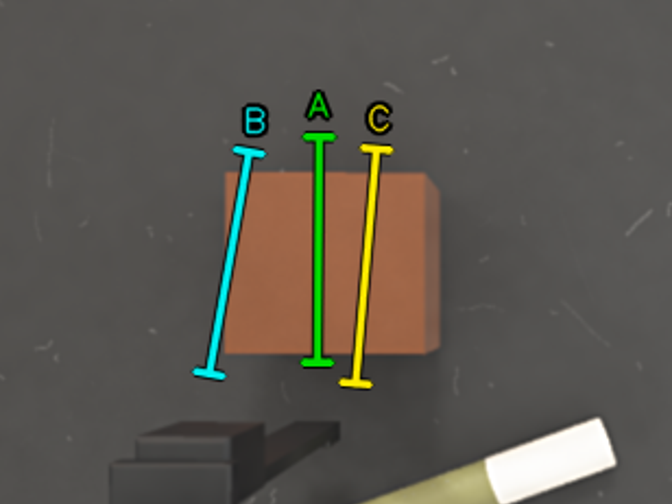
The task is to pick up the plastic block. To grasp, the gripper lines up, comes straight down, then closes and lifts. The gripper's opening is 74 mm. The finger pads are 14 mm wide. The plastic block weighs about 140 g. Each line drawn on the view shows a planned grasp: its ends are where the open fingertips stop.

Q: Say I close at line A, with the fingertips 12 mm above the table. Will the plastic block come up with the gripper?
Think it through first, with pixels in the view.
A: Open fingertips: (317, 362) and (319, 137)
Way in: clear.
The fingers overlap it by 37 mm from their tips.
Width at the pads: 52 mm
Once gripped, the pads press on it head-on.
Weight: about 140 g
Center of mass: (340, 266), 10 mm horizontally from the middle of where it's gripped
The pads can hold that.
Answer: Yes.
